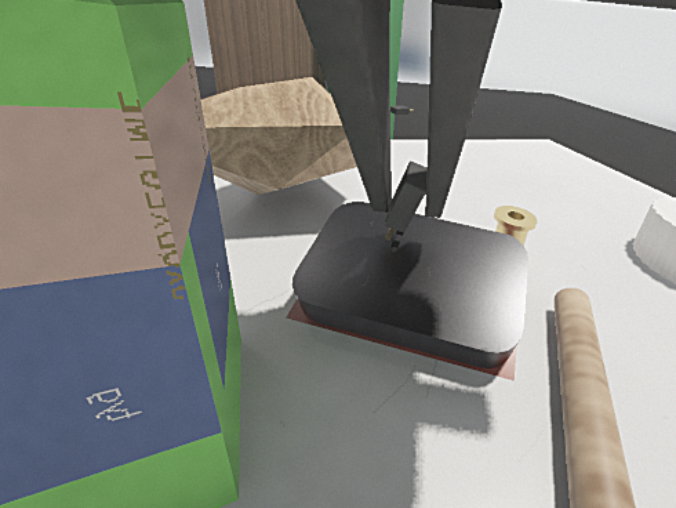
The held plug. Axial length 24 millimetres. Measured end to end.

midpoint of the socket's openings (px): (397, 237)
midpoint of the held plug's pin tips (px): (389, 232)
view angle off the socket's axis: 38.0°
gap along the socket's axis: 3.2 mm
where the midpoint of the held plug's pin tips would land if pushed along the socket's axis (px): (389, 238)
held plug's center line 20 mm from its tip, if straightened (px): (386, 185)

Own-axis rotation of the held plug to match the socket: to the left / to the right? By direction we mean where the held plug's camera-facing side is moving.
left

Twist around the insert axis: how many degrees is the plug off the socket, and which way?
8.8°, counterclockwise

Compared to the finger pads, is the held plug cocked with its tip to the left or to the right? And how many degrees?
left, 20.2°

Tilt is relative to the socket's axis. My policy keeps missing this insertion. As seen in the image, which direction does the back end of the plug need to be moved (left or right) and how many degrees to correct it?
Left, 21.3 degrees

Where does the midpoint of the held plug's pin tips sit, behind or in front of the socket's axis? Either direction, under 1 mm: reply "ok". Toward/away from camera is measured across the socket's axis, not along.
ok
